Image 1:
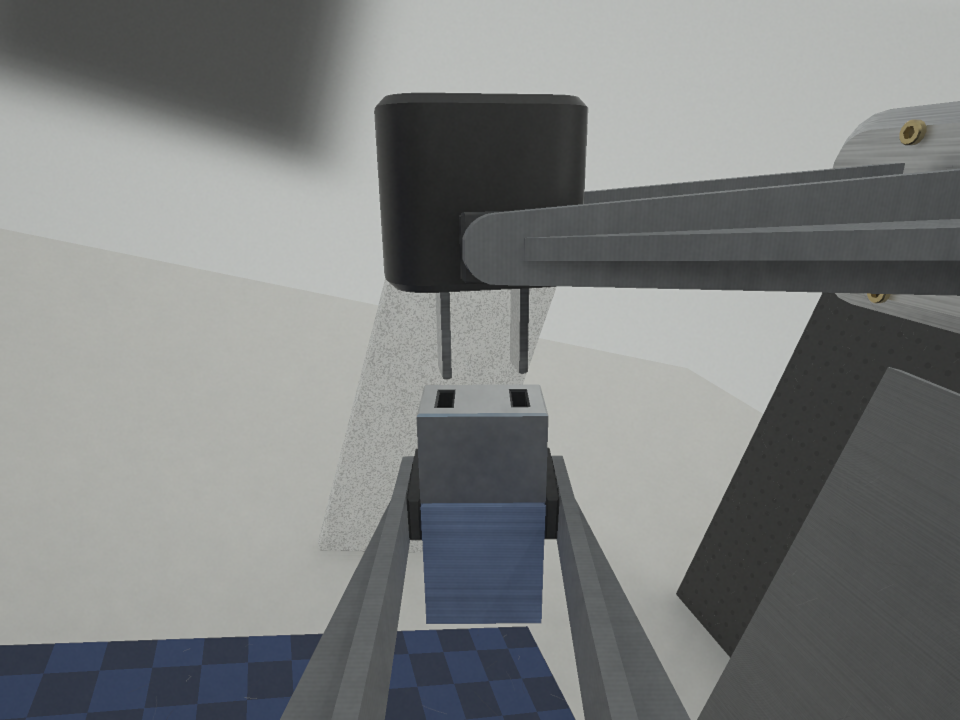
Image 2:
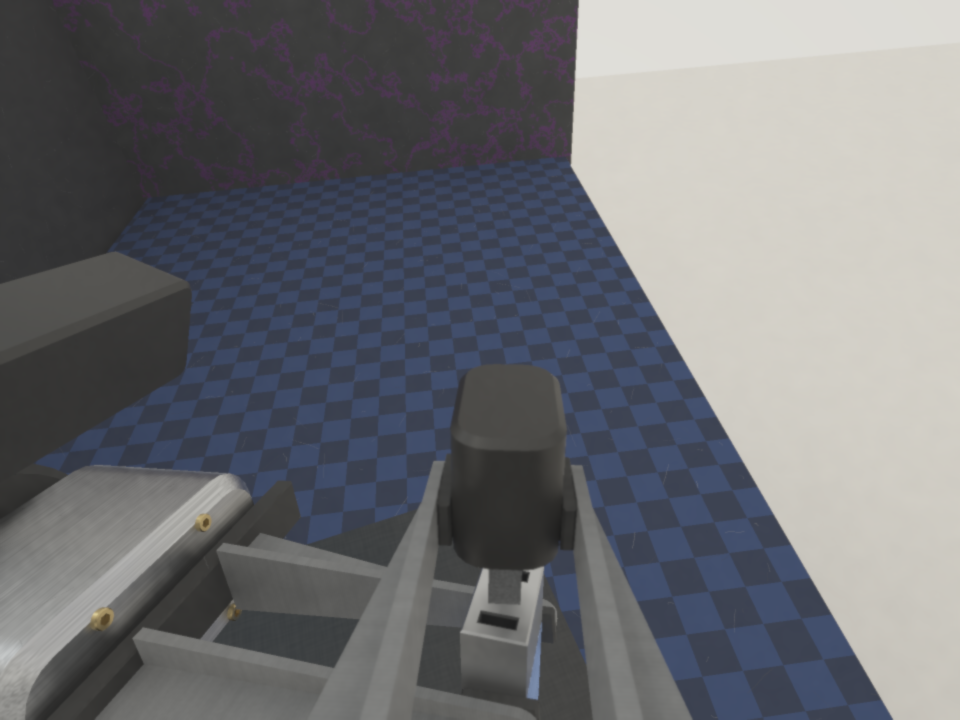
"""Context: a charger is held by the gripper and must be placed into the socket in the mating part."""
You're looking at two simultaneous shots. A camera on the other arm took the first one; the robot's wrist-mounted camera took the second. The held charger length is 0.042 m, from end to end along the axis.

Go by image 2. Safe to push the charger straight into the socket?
No. Turn the charger 11 deg clockwise, as seen from its tail end. Then slide it straight in.
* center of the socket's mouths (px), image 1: (482, 398)
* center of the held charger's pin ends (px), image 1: (482, 371)
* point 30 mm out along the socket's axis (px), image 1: (481, 218)
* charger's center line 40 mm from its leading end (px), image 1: (479, 114)
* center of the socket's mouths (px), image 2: (504, 596)
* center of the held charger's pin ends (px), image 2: (504, 578)
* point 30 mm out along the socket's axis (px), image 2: (505, 476)
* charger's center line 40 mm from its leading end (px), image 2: (508, 406)
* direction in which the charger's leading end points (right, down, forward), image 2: [0.00, 0.92, 0.40]
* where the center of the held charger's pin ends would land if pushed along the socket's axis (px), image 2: (504, 596)
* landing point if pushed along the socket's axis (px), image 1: (482, 398)
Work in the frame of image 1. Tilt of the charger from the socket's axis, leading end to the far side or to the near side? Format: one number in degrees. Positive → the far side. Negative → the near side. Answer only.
-1
